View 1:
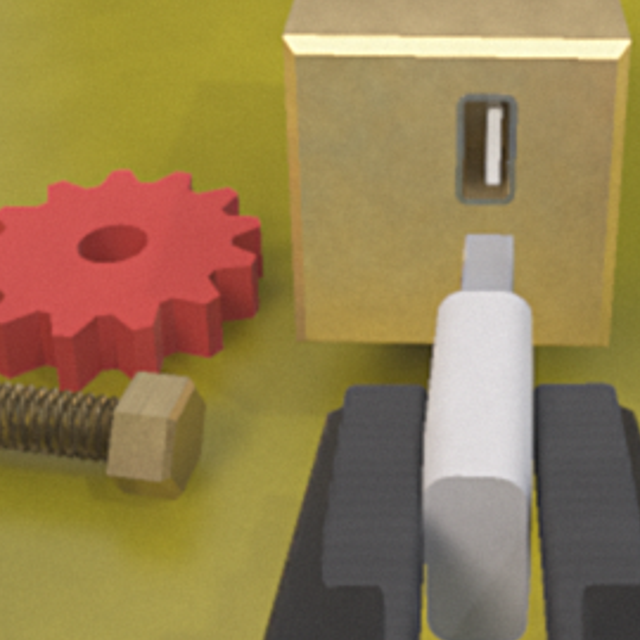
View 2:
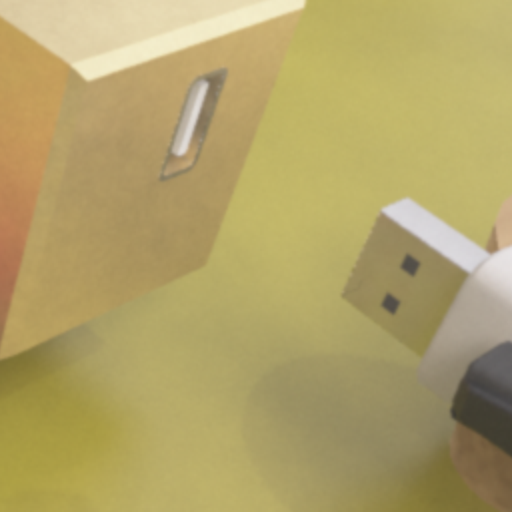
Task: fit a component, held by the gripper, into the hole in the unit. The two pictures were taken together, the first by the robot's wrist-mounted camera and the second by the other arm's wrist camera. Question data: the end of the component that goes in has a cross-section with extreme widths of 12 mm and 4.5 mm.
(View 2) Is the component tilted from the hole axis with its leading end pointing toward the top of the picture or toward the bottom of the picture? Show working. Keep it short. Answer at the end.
Leading end at (372, 247)
10 mm back along its center line: (447, 301)
If it were straight, that would be at (449, 300)
The difference has a component of 2.8 px toward the bottom of the picture
At about 10.27 px/mm, that's 2.8 / 10.27 = 0.3 mm
Its rear end leans asin(0.3 / 10) = 2° that way, so its leading end points toward the top of the picture
=> up
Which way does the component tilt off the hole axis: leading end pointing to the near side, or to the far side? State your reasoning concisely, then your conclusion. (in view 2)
Leading end at (372, 247)
10 mm back along its center line: (447, 301)
If it were straight, that would be at (449, 300)
The difference has a component of 1.0 px to the near side
At about 2.75 px/mm, that's 1.0 / 2.75 = 0.4 mm
Its rear end leans asin(0.4 / 10) = 2° that way, so its leading end points to the far side
=> far side
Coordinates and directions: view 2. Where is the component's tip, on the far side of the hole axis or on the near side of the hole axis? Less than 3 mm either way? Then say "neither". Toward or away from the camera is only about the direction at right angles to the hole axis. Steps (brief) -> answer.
View 2: leading end at (372, 247), hole at (192, 125)
View 1: leading end at (490, 287), hole at (486, 150)
Let g be the gap along the axis, d the offset away from view 2's camera, and s the offset downward in view 2
s ≈ 0.0 mm
In view 2 it looks 23.1 mm out along the axis: 0.88 g + 0.47 d = 23.1
In view 1 it looks 0.0 mm across the axis (right is positive): 0.8 d - 0.6 s = 0.0
Solving: g = 26.2 mm, d = 0.0 mm
=> neither
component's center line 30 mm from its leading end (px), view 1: (477, 534)
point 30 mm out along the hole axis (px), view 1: (490, 312)
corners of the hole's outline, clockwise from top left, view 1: (463, 99), (510, 100), (507, 199), (462, 198)
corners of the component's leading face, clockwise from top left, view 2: (379, 208), (407, 196), (365, 283), (338, 296)
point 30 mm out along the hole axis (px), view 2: (401, 267)
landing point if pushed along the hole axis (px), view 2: (192, 125)
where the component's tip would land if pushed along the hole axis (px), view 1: (486, 150)
